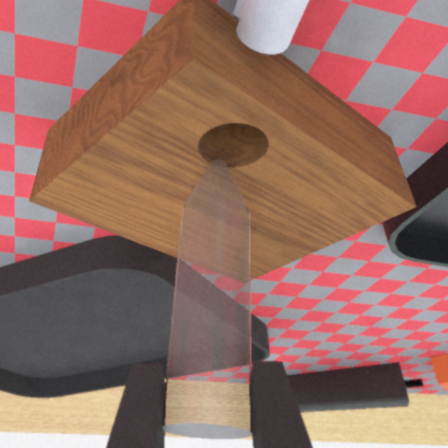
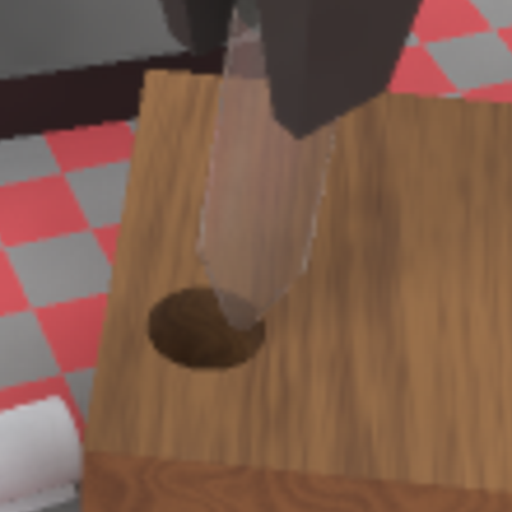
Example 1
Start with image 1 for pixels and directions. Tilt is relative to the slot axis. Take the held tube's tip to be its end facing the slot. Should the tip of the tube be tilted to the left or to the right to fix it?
The tip should be tilted to the left.
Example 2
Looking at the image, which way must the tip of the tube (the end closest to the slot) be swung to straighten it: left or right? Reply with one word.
left
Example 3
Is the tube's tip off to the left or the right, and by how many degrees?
The right, 4°
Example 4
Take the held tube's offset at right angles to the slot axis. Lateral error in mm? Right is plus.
-4.2 mm
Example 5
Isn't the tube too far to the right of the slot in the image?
No
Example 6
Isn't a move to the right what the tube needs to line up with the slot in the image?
Yes
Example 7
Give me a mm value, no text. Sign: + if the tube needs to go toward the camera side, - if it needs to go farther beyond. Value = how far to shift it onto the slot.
2.9
